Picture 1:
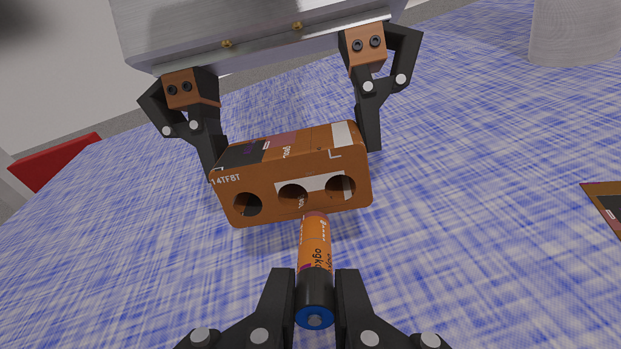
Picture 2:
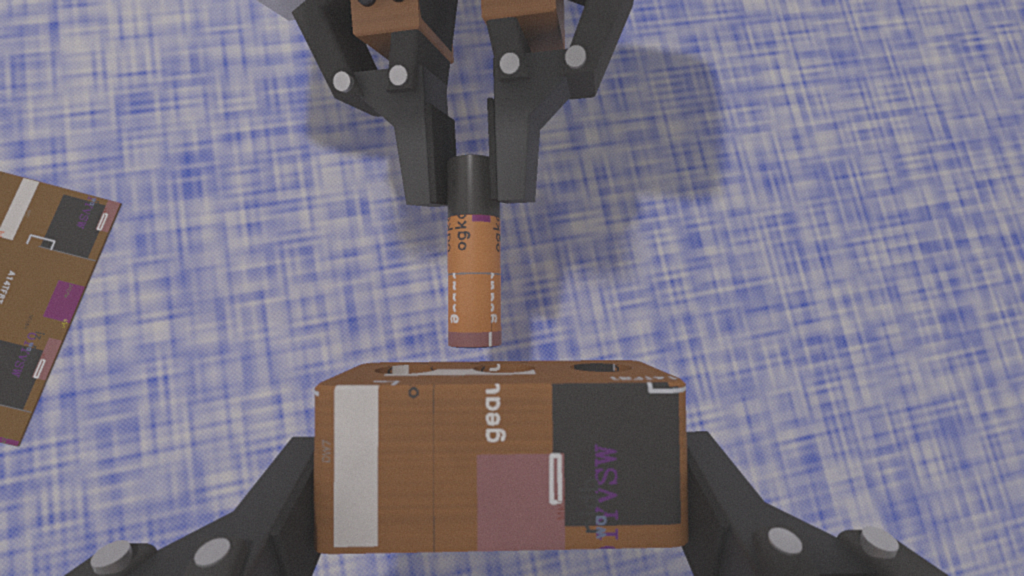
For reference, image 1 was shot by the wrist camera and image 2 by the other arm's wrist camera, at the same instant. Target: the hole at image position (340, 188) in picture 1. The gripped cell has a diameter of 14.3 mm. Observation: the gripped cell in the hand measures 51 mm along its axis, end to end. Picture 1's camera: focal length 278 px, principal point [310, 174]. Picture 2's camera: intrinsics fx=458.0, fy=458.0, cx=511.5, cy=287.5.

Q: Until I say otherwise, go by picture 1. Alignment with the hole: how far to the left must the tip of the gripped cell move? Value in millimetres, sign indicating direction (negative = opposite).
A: -13
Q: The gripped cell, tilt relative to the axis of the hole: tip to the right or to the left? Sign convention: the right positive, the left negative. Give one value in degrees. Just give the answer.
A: 0
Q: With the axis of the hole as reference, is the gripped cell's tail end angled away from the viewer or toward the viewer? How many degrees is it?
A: 0 degrees
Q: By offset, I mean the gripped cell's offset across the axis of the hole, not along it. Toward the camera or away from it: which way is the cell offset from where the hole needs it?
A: Away
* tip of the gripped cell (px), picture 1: [314, 222]
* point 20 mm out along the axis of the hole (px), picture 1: [344, 214]
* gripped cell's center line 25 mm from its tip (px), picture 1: [314, 261]
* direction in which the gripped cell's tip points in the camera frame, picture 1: [0.02, -0.49, 0.87]
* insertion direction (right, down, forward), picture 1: [0.02, -0.49, 0.87]
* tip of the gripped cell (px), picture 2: [474, 345]
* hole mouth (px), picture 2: [406, 369]
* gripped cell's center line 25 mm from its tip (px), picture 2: [474, 253]
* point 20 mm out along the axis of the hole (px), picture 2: [406, 284]
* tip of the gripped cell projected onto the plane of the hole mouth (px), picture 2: [474, 360]
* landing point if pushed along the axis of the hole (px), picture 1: [315, 217]
